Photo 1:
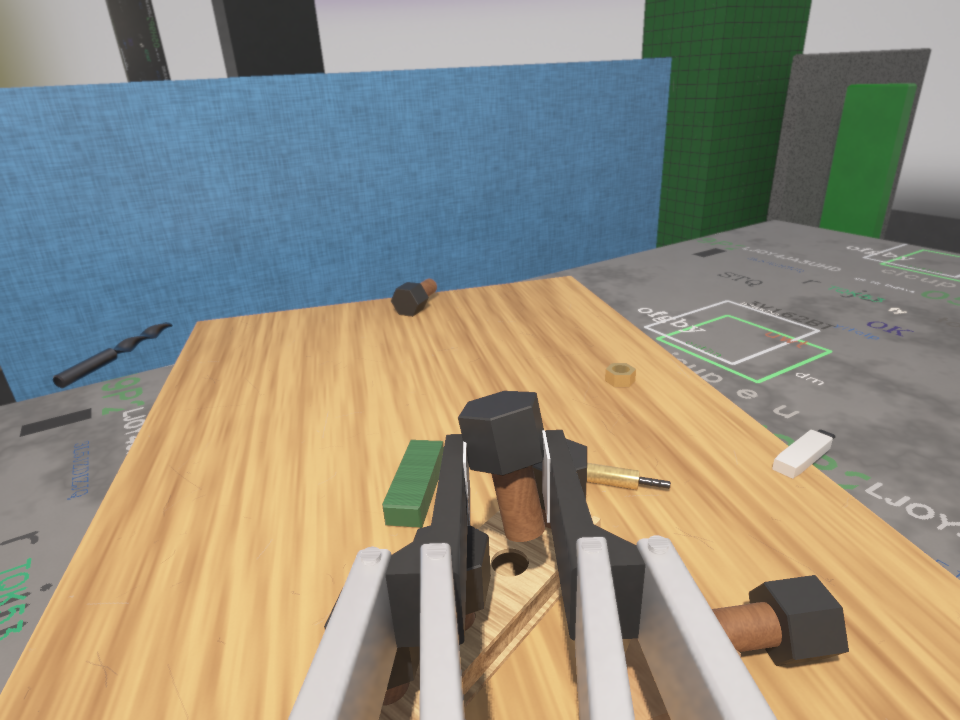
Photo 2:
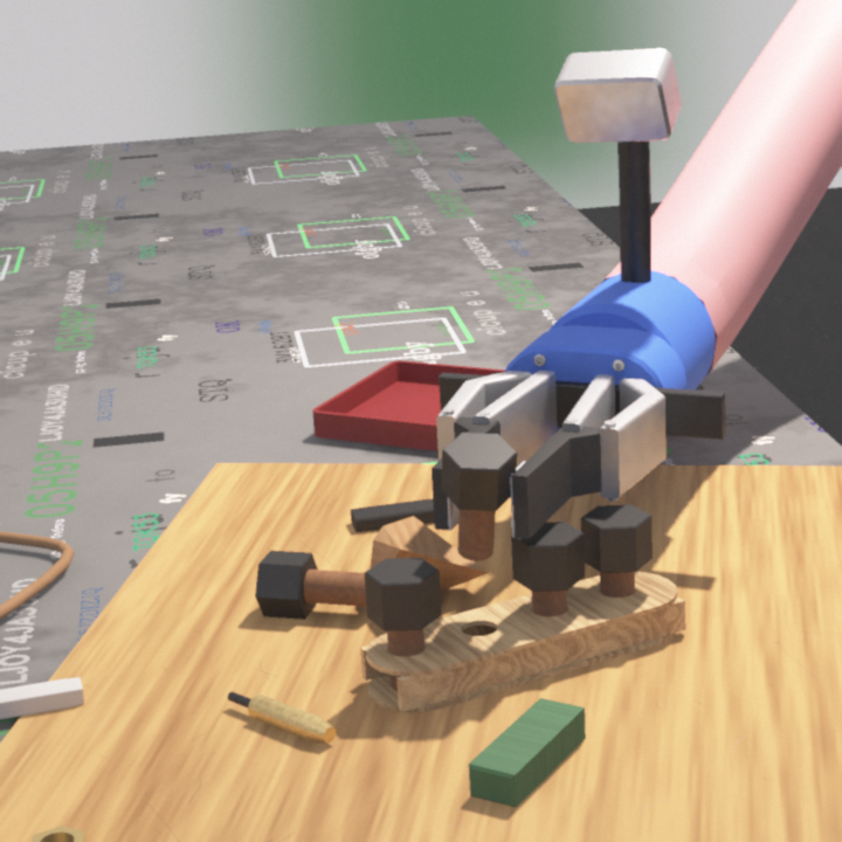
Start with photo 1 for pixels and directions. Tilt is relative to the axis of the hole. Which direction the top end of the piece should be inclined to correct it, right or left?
It should be inclined to the right.
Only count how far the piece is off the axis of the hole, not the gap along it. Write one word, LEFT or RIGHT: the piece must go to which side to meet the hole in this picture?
LEFT
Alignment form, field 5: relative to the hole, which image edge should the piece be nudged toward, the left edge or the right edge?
Left edge
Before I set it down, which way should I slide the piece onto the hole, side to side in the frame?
Left
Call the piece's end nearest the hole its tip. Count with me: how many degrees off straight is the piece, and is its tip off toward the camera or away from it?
12 degrees, toward the camera.
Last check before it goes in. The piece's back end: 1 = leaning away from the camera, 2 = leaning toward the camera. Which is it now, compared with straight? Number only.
1
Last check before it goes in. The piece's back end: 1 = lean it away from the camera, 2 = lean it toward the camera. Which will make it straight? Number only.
2
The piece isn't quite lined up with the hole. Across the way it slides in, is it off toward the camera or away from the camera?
toward
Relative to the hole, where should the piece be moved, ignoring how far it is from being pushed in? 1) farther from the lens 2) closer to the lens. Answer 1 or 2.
1
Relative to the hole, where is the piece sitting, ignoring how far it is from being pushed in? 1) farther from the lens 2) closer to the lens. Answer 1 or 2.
2
